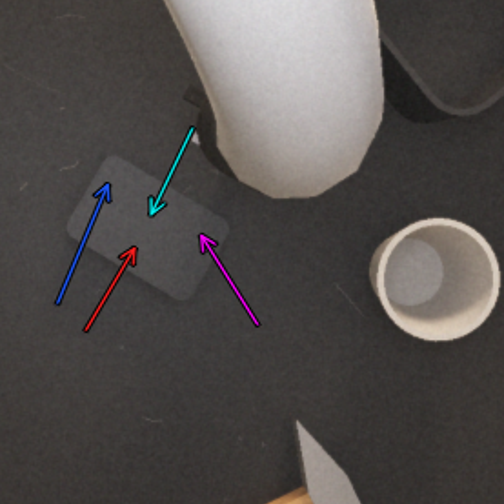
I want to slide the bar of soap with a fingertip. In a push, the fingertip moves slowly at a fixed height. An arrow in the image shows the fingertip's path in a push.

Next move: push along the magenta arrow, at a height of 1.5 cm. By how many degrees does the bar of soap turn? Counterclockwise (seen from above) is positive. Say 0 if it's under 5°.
9
